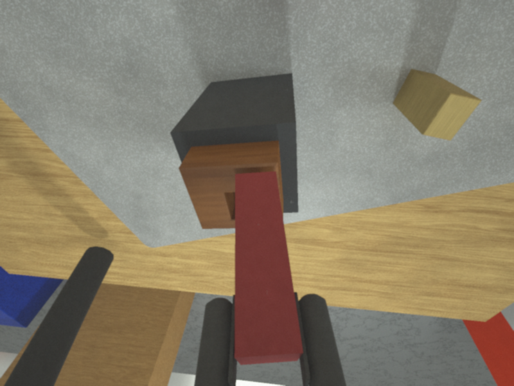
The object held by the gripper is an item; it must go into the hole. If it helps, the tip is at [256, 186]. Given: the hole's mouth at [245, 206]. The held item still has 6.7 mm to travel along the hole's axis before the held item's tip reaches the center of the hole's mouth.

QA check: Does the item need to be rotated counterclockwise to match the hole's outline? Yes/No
Yes
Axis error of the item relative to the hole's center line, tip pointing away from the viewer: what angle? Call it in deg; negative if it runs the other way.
-9
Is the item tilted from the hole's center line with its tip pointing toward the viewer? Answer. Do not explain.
yes
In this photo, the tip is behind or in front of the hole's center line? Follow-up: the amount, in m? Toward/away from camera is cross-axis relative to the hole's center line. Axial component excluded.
0.0227 m in front
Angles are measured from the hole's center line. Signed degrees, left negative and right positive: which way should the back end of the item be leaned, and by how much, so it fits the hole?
-10°
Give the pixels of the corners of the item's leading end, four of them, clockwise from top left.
[235, 173], [275, 171], [275, 197], [239, 199]
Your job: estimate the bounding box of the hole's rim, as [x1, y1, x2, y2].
[223, 191, 265, 220]
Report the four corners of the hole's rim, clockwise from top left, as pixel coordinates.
[223, 193], [261, 191], [265, 219], [230, 220]
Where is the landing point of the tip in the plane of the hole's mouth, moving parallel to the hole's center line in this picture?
[257, 178]
